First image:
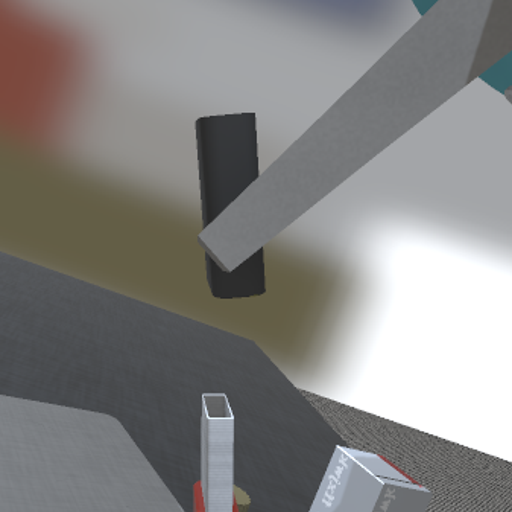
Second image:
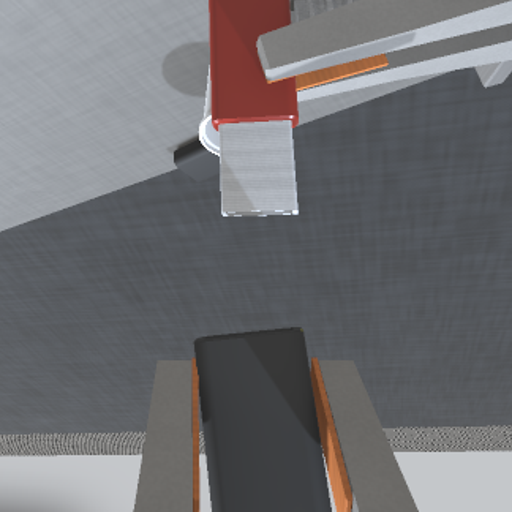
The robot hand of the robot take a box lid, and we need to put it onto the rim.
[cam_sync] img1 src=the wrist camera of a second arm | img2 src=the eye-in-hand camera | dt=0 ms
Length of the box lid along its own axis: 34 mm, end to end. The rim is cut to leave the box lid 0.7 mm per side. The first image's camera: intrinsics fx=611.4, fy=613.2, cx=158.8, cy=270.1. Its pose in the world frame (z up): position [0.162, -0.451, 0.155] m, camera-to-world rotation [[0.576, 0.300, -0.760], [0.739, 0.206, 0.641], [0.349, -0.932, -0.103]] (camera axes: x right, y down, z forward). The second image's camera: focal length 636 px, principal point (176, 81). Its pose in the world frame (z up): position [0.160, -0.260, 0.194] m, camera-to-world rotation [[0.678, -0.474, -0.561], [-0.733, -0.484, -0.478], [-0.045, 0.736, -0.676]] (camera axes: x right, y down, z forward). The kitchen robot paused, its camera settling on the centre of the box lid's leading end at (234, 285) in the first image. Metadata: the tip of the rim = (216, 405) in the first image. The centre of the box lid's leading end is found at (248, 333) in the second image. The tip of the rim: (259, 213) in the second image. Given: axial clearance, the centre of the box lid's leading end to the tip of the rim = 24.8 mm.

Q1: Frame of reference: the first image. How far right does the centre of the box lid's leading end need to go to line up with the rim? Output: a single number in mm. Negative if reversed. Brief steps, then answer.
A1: Leading end at (234, 285), rim at (216, 405)
Gap along the axis ≈ 24.8 mm
Pushed straight on, it lands at (233, 400)
Its miss has a component of 16.2 px right
Scale that way ≈ 4.75 px/mm
Offset = 16.2 / 4.75 = 3.4 mm
Answer: -3.4
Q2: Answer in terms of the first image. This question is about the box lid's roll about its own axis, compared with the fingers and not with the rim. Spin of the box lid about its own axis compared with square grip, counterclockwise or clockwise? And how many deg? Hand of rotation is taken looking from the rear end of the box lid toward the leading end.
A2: Counterclockwise, 7 degrees
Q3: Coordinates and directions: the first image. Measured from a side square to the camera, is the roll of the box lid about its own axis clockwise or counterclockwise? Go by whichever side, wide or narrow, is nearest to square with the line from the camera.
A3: Counterclockwise
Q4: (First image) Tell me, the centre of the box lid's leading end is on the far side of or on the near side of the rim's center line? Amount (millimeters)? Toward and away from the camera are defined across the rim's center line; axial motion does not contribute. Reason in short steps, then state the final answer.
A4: The first image: leading end at (234, 285), rim at (216, 405)
The second image: leading end at (248, 333), rim at (259, 213)
Let g be the gap along the axis, d the offset away from the first image's camera, and s the offset to the right in the first image
s ≈ 3.4 mm
In the first image it looks 24.7 mm out along the axis: 0.95 g + 0.31 d = 24.7
In the second image it looks -3.5 mm across the axis (right is positive): -1.0 d + 0.07 s = -3.5
Solving: g = 24.8 mm, d = 3.7 mm
Answer: Far side, 3.7 mm
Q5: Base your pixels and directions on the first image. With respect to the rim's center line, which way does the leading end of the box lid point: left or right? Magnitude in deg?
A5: Right, 4 degrees
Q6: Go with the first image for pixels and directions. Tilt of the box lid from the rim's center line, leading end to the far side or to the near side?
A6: Far side
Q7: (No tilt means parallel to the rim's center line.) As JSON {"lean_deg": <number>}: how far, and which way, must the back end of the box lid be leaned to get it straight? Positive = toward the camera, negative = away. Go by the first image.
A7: {"lean_deg": -6}
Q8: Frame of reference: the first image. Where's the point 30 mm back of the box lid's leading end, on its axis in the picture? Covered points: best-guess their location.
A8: (224, 140)
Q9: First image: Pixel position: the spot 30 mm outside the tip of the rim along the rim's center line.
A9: (218, 262)
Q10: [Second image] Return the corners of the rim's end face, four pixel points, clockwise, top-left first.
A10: (221, 212), (298, 209), (297, 214), (223, 216)
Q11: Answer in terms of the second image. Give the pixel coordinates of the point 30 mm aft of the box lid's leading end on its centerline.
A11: (270, 504)
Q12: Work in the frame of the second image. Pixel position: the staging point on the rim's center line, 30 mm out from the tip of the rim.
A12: (267, 361)
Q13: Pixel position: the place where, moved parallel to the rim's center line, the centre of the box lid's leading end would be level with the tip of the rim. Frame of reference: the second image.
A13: (243, 210)
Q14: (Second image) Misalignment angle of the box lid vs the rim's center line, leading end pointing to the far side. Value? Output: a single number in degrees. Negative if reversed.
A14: -5
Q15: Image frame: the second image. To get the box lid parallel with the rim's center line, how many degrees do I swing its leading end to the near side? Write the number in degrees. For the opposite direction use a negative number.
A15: -5
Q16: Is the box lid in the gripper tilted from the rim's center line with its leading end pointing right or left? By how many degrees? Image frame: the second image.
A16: Left, 5 degrees
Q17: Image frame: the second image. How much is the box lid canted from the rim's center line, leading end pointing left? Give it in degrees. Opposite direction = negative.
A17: +5
